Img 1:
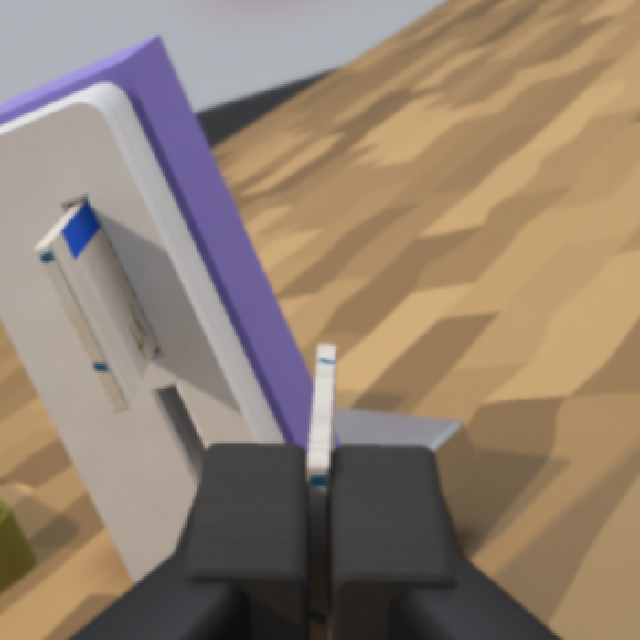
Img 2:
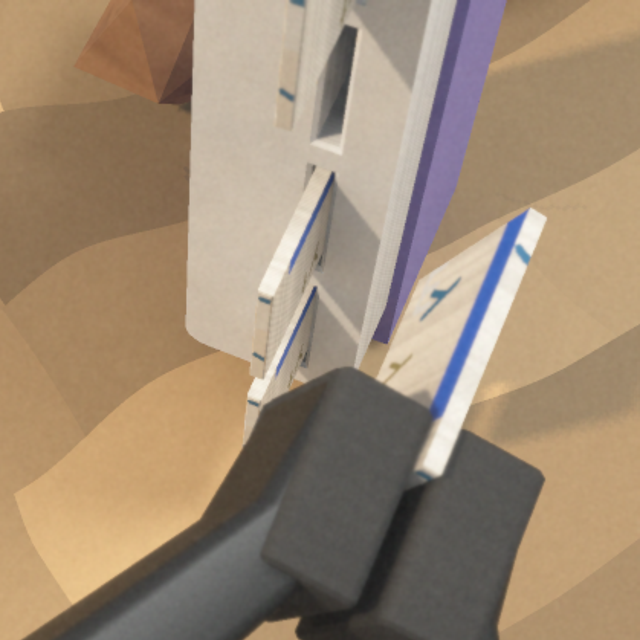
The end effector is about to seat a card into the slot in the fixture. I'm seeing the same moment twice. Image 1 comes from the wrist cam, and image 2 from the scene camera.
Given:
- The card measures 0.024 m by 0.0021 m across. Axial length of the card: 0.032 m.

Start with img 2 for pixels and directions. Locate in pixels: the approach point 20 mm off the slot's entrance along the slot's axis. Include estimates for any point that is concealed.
(270, 223)
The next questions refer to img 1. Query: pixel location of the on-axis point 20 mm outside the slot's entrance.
(179, 533)
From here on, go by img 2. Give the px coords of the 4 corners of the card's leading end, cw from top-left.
(419, 278), (530, 206), (547, 216), (435, 287)
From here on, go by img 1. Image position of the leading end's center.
(326, 431)
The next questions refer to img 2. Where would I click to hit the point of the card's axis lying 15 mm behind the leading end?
(432, 361)
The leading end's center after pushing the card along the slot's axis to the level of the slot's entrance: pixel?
(532, 126)
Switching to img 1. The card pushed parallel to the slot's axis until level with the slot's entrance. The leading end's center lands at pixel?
(330, 376)
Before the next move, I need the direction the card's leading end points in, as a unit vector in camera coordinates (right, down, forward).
[0.12, -0.29, 0.95]
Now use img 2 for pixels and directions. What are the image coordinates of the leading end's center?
(480, 249)
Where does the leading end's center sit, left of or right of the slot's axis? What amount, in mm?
right, 22.4 mm
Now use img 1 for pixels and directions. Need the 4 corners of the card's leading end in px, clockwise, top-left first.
(318, 344), (335, 344), (334, 514), (318, 513)
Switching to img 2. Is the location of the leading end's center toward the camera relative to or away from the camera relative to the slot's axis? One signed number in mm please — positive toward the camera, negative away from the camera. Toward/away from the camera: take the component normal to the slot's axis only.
8.4
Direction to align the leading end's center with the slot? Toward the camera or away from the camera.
away
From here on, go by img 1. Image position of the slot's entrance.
(199, 461)
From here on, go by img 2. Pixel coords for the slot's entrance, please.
(334, 90)
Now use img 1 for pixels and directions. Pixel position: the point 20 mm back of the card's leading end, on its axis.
(321, 511)
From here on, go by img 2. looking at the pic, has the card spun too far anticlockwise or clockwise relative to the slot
clockwise
